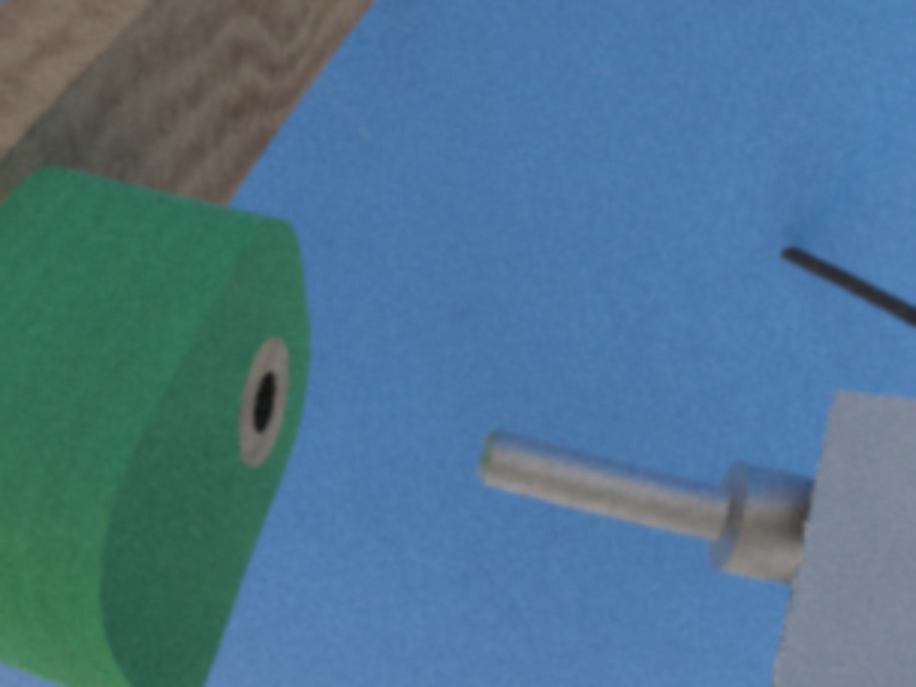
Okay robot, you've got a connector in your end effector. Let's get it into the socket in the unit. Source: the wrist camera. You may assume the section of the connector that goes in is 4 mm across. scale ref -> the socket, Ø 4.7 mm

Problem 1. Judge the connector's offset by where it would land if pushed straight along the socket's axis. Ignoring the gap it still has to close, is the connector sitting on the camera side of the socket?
Yes

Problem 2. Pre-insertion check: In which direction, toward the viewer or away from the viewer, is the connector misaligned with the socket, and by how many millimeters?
Toward the viewer, 3.3 mm

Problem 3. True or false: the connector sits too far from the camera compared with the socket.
False

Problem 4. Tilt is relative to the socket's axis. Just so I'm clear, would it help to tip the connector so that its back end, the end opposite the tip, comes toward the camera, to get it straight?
Yes

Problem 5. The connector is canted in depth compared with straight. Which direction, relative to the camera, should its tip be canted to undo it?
Away from the camera

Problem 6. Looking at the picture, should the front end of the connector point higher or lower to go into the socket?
lower

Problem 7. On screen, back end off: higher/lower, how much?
Lower, 4°

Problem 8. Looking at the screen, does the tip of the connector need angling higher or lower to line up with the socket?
Lower
